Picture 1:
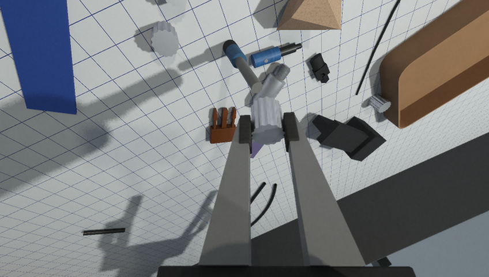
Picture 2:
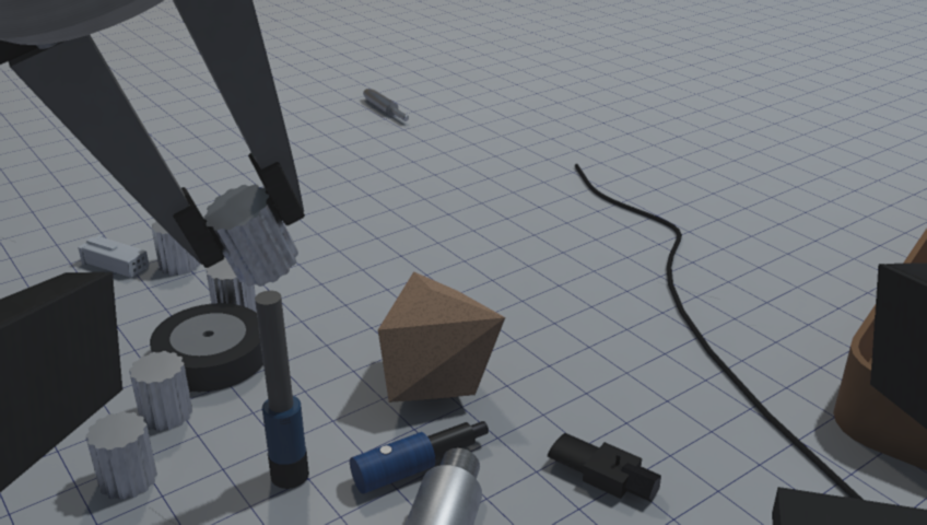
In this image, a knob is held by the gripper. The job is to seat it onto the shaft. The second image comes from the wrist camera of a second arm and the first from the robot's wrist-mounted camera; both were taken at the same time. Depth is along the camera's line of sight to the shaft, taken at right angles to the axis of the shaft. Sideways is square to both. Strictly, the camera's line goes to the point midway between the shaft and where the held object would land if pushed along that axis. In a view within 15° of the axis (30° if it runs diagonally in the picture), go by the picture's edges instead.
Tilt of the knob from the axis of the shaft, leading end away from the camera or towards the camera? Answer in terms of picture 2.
Away
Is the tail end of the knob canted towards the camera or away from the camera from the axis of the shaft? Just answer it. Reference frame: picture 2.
Towards
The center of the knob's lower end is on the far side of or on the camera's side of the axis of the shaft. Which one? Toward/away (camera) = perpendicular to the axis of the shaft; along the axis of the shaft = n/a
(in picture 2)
Camera's side
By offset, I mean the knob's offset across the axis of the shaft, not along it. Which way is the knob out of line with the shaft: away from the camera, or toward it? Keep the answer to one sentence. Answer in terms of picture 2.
It is out of line toward the camera.
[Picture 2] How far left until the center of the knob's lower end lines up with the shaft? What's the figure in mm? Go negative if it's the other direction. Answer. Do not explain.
1.0
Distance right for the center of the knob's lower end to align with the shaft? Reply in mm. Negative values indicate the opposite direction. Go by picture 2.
-1.0
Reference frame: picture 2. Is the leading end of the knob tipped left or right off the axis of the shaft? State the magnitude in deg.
Right, 17.2°
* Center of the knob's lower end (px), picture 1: (265, 108)
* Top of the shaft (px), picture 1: (257, 87)
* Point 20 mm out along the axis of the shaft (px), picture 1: (269, 105)
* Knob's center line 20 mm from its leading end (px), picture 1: (267, 133)
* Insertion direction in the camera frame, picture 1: [-0.30, -0.68, 0.67]
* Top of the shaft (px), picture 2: (268, 297)
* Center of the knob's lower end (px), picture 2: (267, 263)
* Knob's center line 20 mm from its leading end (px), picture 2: (238, 210)
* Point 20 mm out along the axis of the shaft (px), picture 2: (260, 238)
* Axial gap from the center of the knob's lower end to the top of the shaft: 14.9 mm
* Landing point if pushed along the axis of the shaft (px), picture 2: (272, 307)
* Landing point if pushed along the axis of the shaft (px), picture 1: (257, 95)
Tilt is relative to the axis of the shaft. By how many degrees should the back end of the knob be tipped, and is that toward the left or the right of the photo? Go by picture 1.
19.1°, toward the right.
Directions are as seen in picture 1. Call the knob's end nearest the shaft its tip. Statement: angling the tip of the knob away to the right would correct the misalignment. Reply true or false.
false
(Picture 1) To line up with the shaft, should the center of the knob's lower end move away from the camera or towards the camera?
Towards
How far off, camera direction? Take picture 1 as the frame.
5.2 mm too far from the camera.
